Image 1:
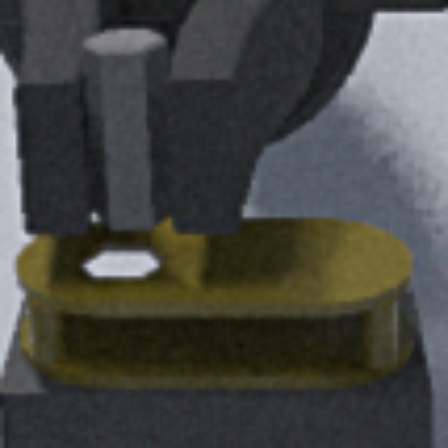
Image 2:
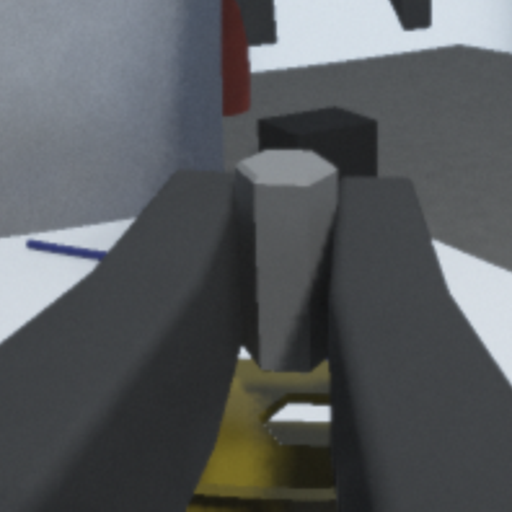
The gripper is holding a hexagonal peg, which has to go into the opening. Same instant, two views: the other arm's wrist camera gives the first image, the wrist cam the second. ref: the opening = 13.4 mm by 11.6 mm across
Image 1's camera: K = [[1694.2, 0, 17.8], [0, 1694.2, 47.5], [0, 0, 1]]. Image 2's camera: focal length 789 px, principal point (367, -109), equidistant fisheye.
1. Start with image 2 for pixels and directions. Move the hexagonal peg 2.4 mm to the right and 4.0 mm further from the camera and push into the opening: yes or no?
No. That move goes the wrong way. Tilt the hexagonal peg's upper end 3 degrees further from the camera, pivoting on its tip. Shift the hexagonal peg 2.4 mm to the right and 4.0 mm nearer to the camera. Then push it straight in.
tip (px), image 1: (135, 217)
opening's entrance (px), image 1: (121, 258)
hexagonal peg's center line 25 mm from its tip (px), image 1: (125, 56)
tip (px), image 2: (289, 352)
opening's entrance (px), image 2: (310, 418)
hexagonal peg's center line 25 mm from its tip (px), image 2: (286, 183)
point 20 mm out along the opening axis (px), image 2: (306, 290)
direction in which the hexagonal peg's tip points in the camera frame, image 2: [-0.02, 1.00, 0.02]
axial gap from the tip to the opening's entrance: 8.4 mm
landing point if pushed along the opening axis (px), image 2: (291, 401)
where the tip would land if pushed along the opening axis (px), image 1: (137, 269)
